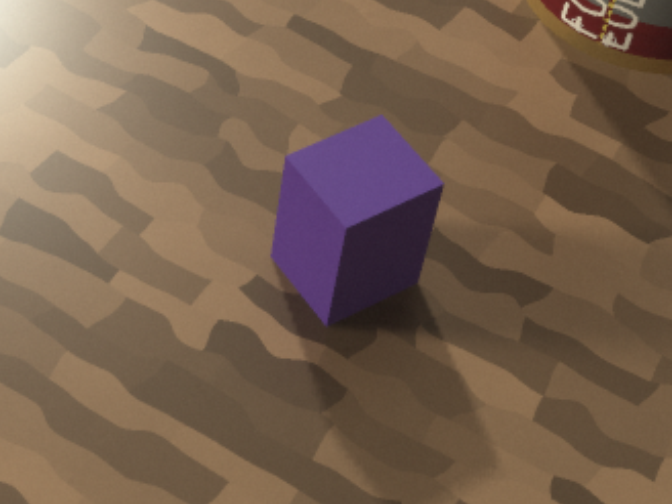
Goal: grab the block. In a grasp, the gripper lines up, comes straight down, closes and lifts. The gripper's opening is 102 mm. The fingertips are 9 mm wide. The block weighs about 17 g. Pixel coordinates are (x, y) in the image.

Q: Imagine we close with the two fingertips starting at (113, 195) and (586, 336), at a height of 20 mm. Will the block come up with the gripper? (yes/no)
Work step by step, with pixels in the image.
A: Way in: clear.
The fingers overlap it by 13 mm from their tips.
They meet a corner or a slope.
That's too steep for friction to hold.
Answer: no
